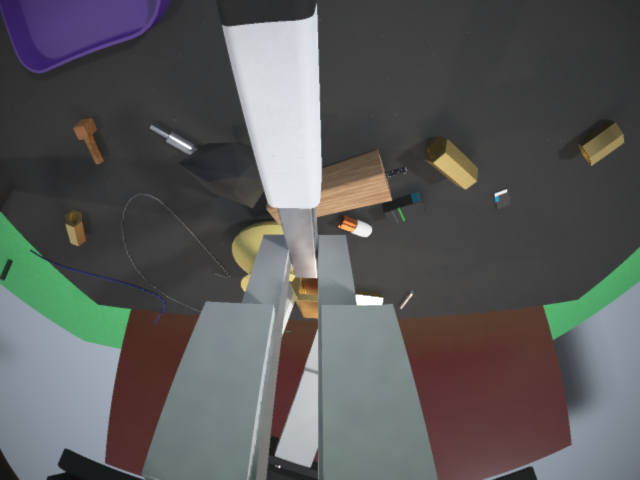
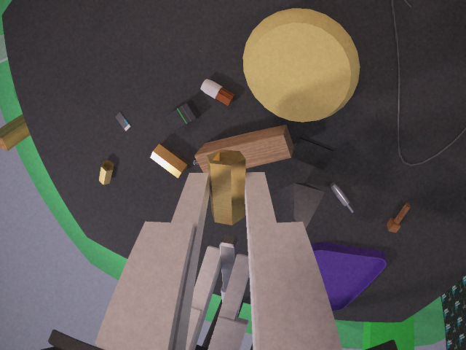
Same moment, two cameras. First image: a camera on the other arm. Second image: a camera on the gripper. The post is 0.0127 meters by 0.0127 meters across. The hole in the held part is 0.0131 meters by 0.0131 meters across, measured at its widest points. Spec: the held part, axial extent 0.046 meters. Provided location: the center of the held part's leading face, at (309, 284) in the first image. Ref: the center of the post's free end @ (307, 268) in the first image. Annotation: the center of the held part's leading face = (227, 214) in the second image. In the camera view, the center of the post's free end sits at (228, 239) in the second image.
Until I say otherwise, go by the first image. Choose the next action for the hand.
It's lined up and straight, so guide it straight on.
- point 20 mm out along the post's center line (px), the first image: (309, 280)
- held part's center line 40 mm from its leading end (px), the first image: (312, 302)
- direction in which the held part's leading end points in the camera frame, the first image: [-0.02, -0.48, -0.88]
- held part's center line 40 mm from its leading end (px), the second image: (226, 165)
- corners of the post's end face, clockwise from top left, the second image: (224, 234), (236, 236), (233, 245), (220, 242)
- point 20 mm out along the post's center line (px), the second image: (228, 221)
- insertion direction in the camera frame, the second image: [0.01, 0.88, 0.48]
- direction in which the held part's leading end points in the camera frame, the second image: [0.02, 0.87, 0.48]
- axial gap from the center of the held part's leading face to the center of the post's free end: 26.7 mm
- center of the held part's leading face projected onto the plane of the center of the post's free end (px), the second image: (228, 239)
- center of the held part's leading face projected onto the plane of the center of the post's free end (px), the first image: (307, 268)
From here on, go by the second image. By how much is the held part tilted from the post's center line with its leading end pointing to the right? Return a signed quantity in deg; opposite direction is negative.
0
